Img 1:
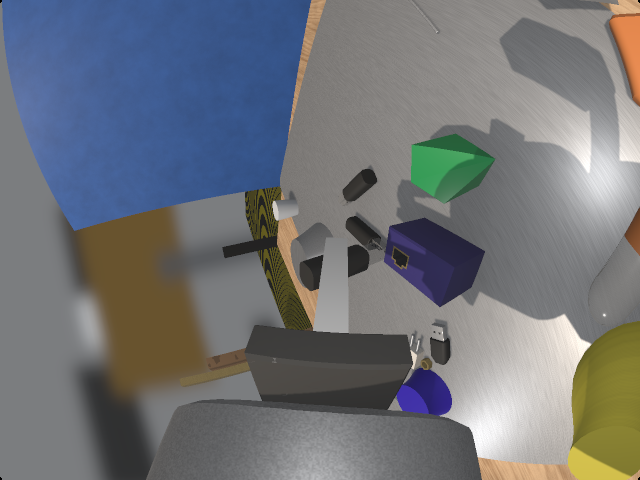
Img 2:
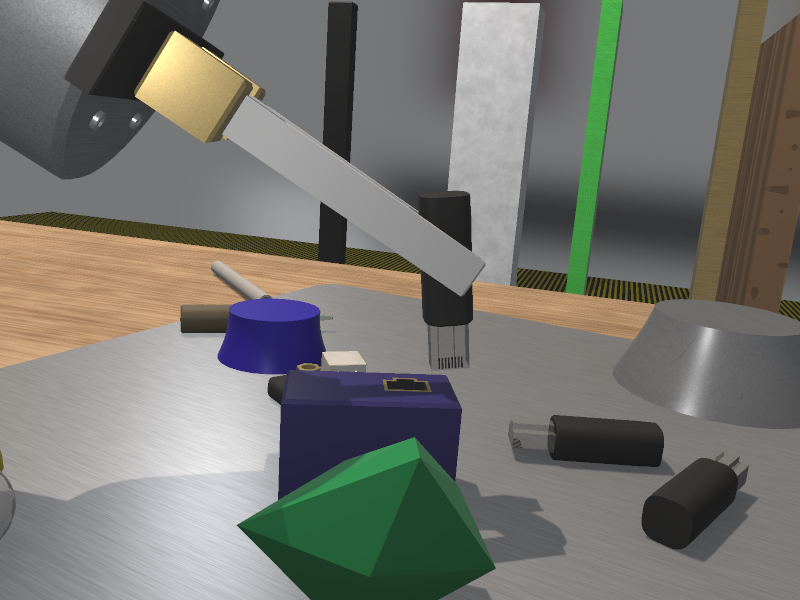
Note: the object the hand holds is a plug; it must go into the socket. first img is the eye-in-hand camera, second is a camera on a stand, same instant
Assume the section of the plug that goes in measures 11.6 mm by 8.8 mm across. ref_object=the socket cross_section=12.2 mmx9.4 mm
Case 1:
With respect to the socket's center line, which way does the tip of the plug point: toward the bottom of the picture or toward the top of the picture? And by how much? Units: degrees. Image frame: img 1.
Up, 3°
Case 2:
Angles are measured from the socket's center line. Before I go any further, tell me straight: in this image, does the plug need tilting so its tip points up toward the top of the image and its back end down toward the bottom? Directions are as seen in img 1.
No
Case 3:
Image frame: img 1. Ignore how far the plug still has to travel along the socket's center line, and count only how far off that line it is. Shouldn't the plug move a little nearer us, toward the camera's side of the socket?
Yes
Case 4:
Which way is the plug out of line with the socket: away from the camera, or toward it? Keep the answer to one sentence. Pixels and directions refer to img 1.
It is out of line away from the camera.
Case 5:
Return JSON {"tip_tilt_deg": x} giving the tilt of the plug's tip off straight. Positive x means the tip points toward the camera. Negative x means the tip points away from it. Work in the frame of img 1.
{"tip_tilt_deg": -6}
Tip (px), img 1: (378, 250)
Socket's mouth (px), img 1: (400, 257)
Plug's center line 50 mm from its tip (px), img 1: (310, 275)
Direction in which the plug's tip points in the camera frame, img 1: [0.84, -0.23, 0.50]
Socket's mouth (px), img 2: (406, 385)
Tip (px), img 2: (448, 365)
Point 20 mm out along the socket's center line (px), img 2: (411, 323)
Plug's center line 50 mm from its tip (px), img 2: (444, 203)
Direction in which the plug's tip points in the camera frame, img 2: [0.05, 0.96, 0.27]
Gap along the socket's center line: 6.8 mm
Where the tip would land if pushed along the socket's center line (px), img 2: (447, 386)
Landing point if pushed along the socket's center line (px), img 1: (387, 248)
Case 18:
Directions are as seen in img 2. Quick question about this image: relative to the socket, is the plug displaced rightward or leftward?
It's displaced rightward.
